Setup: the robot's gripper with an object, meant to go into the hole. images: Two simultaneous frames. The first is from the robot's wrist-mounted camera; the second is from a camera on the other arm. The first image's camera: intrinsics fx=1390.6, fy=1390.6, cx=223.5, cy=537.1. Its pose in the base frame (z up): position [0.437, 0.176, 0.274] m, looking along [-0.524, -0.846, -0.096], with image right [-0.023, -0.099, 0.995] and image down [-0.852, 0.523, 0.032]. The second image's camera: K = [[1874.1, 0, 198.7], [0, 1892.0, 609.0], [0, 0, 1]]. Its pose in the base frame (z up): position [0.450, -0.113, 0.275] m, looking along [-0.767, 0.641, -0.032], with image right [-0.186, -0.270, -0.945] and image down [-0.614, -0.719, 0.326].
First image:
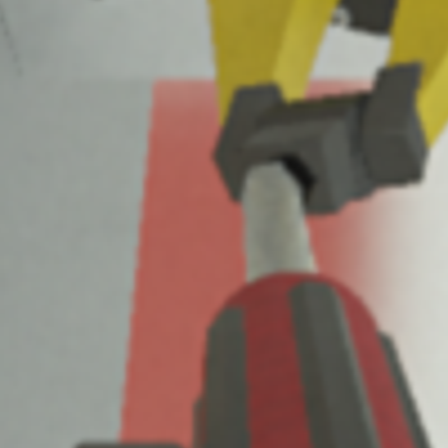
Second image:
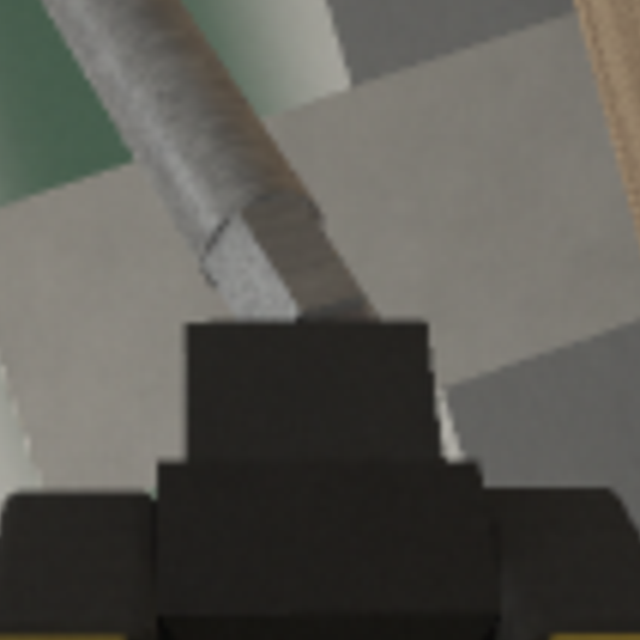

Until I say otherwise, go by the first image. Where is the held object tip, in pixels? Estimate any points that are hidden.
[269, 188]
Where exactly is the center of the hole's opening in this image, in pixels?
[288, 181]
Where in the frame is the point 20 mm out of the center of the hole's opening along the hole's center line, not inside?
[243, 222]
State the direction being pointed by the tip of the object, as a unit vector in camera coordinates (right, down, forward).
[0.00, -0.43, 0.90]
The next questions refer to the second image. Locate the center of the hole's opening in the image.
[300, 394]
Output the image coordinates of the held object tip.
[330, 352]
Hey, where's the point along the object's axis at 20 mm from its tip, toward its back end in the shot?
[203, 149]
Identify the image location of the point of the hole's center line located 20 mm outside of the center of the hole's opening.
[285, 177]
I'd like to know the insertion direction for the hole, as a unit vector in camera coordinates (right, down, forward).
[0.01, 0.78, -0.63]
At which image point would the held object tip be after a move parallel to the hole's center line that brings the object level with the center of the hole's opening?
[333, 393]
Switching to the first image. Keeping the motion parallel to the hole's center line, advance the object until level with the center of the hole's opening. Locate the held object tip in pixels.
[276, 182]
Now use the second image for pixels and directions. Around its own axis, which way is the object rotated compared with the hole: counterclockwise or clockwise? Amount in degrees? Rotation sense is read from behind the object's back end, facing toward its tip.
counterclockwise, 1 degree
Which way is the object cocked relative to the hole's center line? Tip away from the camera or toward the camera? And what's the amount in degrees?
away, 4 degrees
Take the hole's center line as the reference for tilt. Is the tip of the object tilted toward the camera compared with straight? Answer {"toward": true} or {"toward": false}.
{"toward": false}
